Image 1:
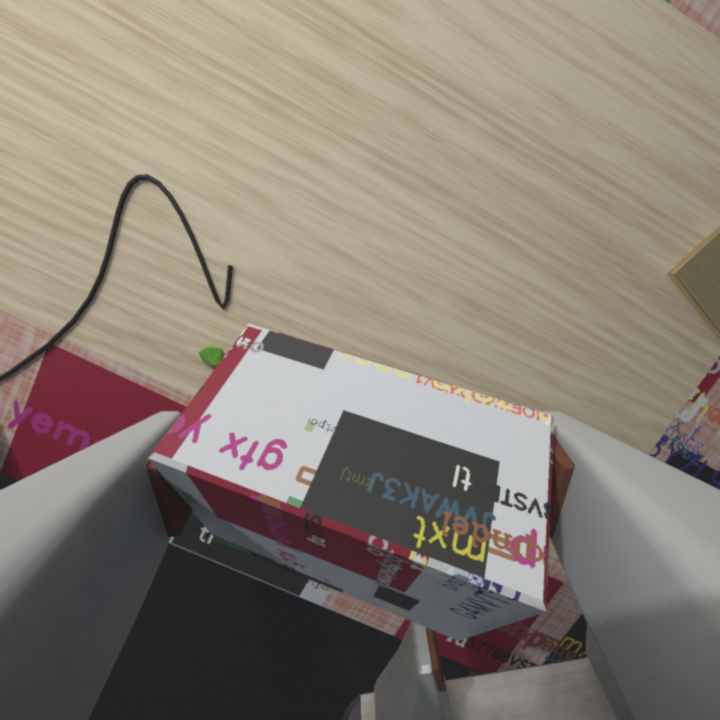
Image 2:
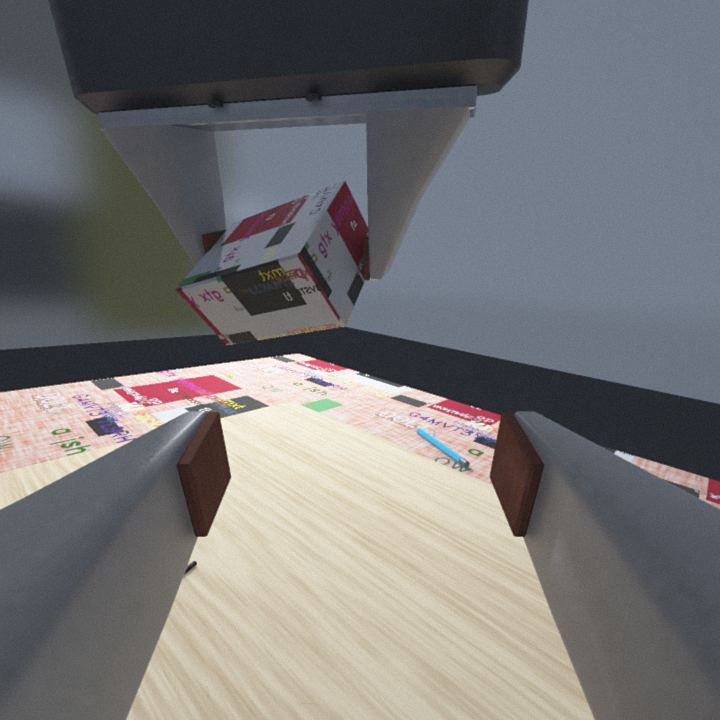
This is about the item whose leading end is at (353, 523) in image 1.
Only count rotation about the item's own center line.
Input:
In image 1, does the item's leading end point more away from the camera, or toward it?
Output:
Away
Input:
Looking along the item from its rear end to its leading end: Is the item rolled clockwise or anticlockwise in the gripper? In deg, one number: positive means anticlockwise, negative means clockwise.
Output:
-19
